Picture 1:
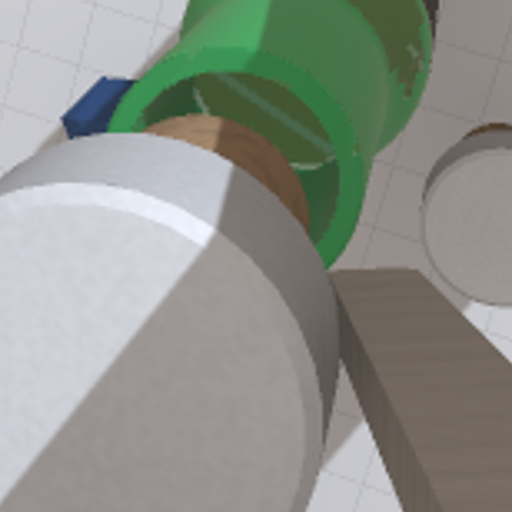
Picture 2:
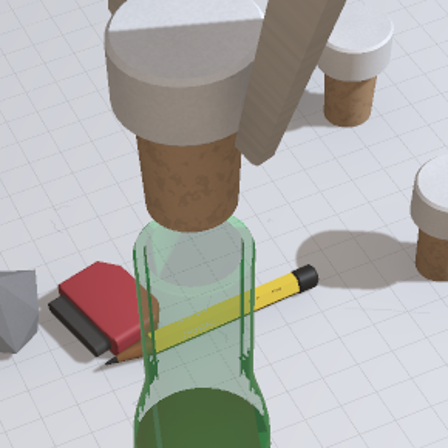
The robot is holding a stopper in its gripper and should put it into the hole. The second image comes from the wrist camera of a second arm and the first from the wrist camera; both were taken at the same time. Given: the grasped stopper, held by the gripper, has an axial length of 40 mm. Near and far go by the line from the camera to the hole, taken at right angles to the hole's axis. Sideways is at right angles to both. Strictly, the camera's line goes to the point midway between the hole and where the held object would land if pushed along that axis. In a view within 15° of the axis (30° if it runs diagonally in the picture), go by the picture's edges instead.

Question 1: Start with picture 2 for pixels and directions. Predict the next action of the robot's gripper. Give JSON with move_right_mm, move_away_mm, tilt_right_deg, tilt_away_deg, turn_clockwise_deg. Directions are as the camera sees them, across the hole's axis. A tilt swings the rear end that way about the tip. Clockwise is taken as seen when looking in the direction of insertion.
{"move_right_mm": -0.1, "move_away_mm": -0.2, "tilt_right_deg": 0, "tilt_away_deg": 0, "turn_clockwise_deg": 0}
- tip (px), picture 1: (202, 219)
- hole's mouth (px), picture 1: (229, 177)
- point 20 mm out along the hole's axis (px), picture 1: (191, 244)
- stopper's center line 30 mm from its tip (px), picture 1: (122, 354)
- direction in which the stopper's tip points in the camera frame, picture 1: [0.21, -0.14, 0.97]
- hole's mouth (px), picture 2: (193, 249)
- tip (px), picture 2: (191, 198)
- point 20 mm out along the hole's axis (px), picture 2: (190, 176)
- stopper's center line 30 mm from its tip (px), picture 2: (186, 73)
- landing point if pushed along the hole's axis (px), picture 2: (194, 248)
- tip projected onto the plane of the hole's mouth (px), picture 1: (227, 176)

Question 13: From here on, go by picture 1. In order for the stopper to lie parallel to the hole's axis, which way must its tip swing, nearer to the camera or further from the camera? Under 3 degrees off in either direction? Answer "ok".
ok
